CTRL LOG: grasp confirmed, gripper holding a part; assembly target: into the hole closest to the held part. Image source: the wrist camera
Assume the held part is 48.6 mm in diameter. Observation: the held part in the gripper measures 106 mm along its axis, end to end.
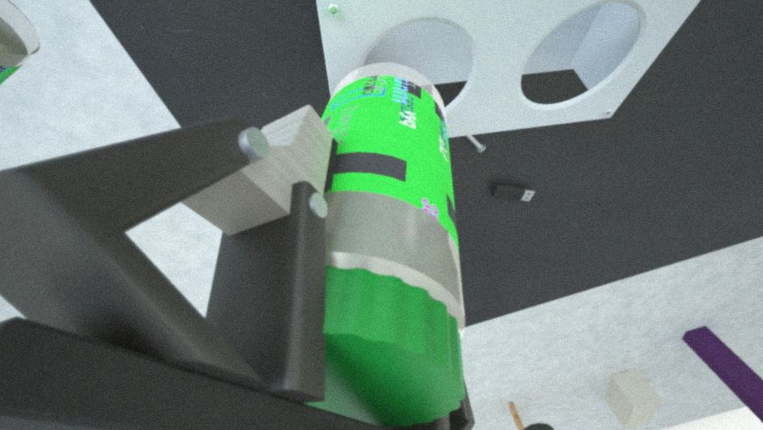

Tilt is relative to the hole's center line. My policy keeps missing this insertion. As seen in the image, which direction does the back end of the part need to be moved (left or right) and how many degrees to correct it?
Right, 9.5 degrees

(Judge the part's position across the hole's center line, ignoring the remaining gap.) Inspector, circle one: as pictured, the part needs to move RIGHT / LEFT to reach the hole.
Right

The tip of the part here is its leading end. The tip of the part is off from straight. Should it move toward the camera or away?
toward

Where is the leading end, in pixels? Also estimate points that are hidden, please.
(386, 121)

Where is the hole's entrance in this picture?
(416, 80)

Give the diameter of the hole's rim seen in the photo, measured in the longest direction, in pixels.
120 px

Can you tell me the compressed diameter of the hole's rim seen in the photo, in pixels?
93 px

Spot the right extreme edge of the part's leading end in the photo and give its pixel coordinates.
(439, 107)

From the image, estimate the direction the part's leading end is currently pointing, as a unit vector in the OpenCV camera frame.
[0.10, -0.69, 0.71]

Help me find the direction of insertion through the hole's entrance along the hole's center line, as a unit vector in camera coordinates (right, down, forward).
[-0.15, -0.85, 0.50]

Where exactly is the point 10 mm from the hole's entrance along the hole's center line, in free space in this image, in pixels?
(421, 95)

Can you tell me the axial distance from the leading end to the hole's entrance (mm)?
19 mm

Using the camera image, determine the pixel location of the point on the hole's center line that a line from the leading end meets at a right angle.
(426, 109)

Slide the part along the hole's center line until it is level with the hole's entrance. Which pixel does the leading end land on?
(379, 91)
